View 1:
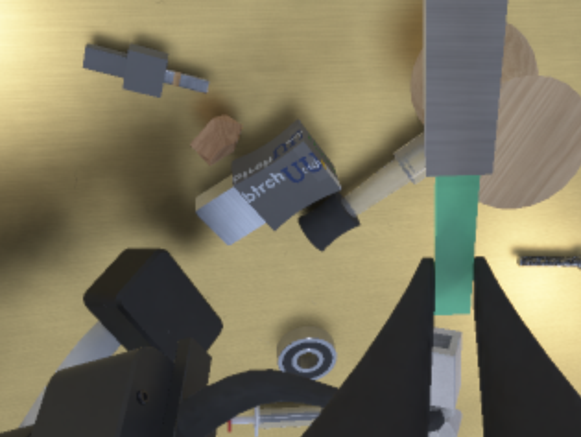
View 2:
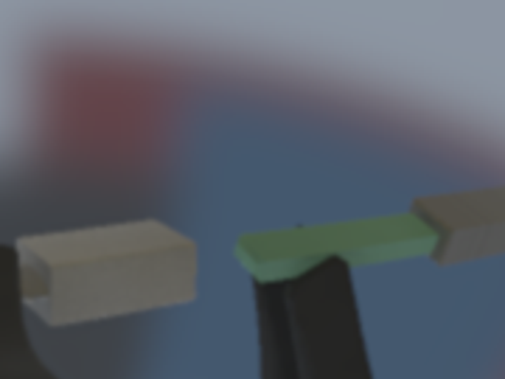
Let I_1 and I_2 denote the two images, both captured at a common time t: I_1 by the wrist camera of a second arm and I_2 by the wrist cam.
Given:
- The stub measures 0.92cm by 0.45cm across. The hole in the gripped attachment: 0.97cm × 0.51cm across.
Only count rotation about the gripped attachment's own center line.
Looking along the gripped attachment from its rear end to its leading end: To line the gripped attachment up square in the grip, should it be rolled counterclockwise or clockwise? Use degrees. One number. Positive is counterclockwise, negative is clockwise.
-17
